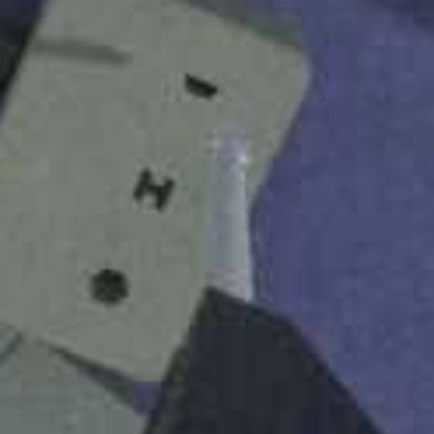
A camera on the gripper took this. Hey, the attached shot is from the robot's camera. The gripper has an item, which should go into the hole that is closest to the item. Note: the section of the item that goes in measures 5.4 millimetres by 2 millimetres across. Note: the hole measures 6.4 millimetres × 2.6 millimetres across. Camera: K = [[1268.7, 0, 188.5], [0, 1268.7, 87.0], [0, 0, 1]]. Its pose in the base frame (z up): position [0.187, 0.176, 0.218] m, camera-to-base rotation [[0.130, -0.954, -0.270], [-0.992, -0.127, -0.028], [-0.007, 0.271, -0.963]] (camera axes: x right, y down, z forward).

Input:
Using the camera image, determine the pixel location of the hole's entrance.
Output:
[200, 88]

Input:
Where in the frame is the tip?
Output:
[229, 127]

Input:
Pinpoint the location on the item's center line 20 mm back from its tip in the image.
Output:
[228, 180]

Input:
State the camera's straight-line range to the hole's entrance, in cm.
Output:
19.8 cm

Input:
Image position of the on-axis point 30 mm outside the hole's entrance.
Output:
[200, 149]

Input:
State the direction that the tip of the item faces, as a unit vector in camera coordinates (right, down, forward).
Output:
[0.04, -0.29, 0.96]

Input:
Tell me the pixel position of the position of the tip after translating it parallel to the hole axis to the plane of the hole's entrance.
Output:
[225, 75]

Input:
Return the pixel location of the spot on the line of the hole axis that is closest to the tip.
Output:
[200, 142]

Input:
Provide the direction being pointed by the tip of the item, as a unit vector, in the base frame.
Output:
[0.02, -0.03, -1.00]

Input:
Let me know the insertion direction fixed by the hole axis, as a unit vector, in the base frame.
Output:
[0.00, 0.00, -1.00]

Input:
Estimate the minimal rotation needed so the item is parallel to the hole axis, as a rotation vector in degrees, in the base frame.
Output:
[2, 1, 0]

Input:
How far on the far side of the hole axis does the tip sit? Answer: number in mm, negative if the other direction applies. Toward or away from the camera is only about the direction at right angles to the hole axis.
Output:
-1.9

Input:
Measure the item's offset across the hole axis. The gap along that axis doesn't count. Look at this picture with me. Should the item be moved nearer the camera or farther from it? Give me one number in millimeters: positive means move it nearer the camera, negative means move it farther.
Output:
-1.9 mm

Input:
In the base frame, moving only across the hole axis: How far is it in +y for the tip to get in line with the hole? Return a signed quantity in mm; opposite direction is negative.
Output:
+3.7

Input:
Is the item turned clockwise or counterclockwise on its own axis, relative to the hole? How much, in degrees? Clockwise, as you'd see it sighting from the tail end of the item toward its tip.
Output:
0°

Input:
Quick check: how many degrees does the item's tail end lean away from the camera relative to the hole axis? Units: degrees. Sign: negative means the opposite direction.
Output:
+1

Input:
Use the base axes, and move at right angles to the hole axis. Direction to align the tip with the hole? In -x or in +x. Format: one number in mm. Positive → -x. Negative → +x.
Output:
+2.6

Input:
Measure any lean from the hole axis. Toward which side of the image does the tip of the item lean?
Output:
Right
